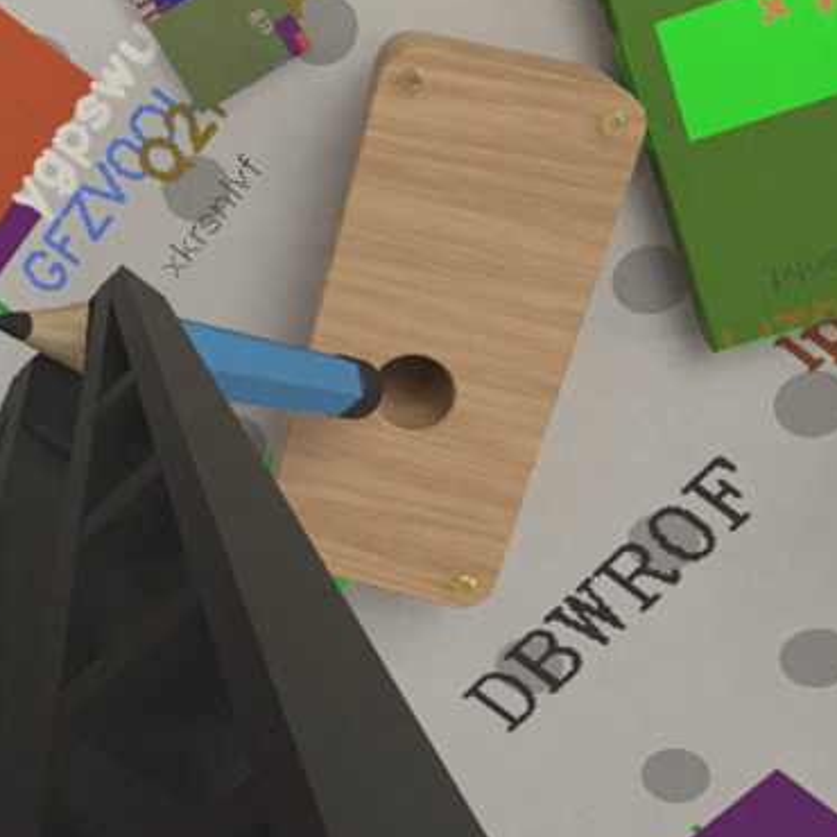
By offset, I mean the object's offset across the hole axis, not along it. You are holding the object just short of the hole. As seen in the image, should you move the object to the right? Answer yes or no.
Yes
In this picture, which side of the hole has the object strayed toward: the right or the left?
It has strayed toward the left.
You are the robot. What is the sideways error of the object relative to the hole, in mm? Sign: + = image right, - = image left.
-9.4 mm
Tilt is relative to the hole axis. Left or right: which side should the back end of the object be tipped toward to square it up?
Right
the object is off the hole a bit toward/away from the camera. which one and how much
toward, 5.9 mm
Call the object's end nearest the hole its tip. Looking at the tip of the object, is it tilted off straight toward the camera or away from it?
Away
